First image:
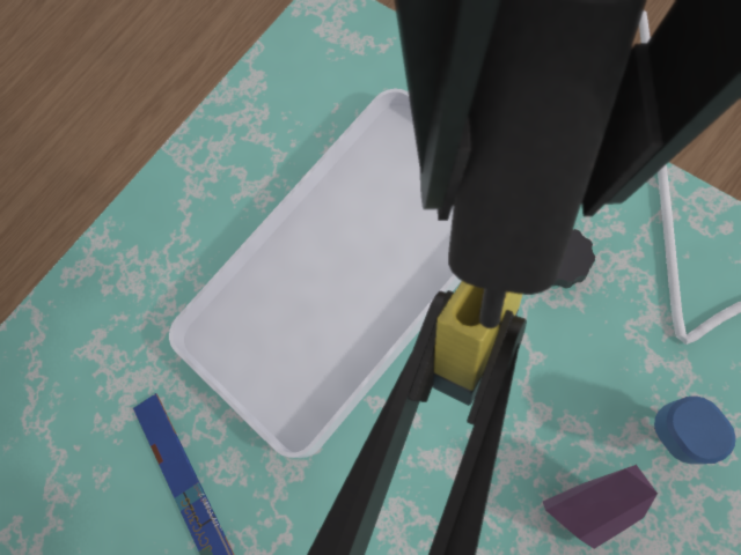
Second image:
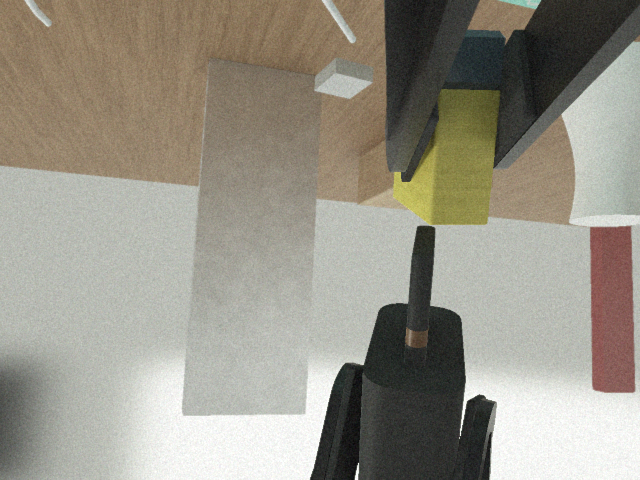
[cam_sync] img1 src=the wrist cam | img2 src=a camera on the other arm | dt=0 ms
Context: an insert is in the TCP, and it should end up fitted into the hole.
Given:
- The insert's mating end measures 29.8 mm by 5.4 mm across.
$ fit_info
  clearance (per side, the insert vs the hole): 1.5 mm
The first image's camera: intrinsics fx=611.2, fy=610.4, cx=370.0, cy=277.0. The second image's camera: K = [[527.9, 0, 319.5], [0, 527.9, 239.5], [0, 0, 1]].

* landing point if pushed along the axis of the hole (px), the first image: [491, 302]
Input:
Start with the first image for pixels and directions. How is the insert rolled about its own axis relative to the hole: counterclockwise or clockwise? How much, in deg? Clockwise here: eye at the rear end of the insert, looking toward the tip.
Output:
counterclockwise, 18°
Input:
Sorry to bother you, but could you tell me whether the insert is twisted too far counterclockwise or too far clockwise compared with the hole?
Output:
Counterclockwise
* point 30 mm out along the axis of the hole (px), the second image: [426, 312]
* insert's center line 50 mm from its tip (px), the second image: [411, 403]
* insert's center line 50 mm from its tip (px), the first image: [522, 148]
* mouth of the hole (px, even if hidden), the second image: [434, 209]
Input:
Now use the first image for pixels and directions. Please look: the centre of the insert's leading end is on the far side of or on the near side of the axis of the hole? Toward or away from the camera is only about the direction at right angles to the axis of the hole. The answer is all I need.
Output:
near side
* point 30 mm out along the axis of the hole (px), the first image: [499, 215]
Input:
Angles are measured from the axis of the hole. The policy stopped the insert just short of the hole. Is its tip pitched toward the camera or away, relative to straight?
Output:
Its tip is pitched toward the camera.
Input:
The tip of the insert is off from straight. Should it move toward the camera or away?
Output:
away
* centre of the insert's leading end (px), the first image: [494, 289]
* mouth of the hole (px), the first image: [487, 283]
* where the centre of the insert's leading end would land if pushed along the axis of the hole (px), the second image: [426, 214]
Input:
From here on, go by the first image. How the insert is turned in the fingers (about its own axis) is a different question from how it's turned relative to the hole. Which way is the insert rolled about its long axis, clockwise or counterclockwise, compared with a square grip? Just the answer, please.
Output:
clockwise
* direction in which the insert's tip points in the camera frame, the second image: [0.02, -0.95, -0.30]
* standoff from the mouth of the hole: 6.8 mm
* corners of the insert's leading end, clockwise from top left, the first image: [490, 253], [507, 255], [497, 329], [478, 326]
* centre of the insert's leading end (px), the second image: [424, 239]
